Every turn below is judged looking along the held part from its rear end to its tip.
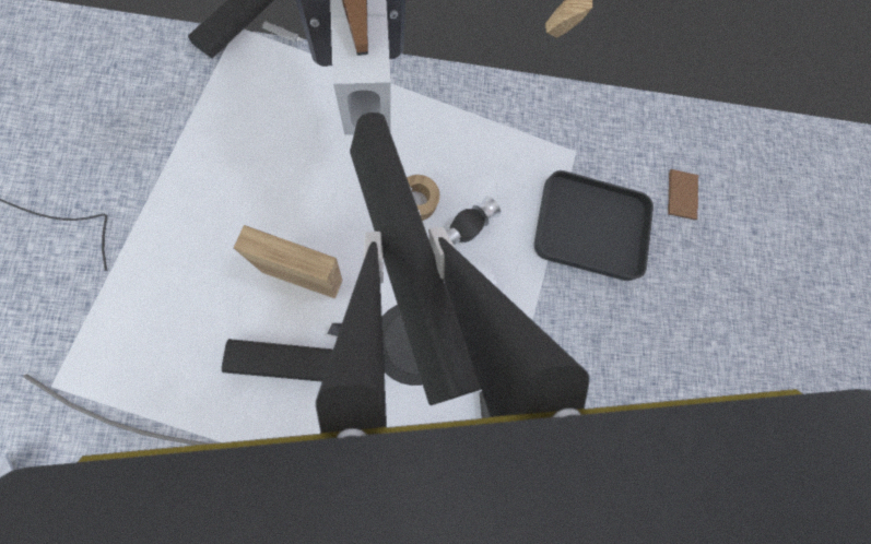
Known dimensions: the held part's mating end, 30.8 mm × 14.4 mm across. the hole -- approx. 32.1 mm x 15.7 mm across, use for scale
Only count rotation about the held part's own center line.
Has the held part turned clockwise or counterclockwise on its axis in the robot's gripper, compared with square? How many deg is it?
clockwise, 17 deg
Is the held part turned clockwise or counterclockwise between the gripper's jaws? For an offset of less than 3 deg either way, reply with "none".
clockwise
